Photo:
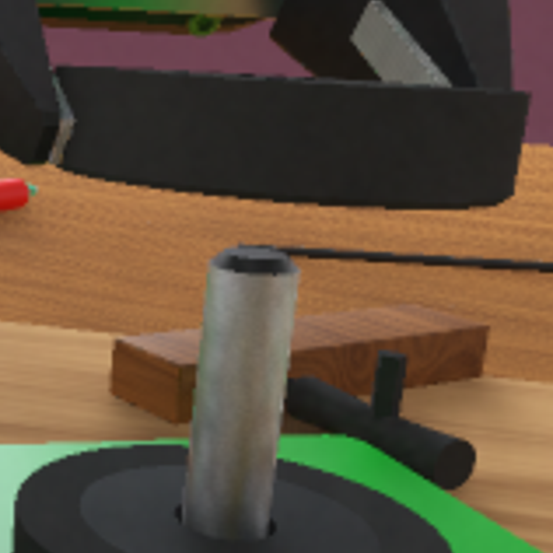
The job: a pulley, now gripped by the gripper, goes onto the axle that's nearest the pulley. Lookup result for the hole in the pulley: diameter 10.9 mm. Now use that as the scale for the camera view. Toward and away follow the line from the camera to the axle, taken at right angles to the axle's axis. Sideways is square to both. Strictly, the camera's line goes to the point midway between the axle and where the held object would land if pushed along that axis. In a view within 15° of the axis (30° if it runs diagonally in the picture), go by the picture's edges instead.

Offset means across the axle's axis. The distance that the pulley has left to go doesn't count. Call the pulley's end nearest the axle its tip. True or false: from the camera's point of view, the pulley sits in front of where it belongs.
False

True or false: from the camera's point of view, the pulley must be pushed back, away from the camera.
False

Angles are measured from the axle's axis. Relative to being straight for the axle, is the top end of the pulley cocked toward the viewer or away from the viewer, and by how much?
Away from the viewer, 2°

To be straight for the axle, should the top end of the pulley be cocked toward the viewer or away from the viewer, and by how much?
Toward the viewer, 2°
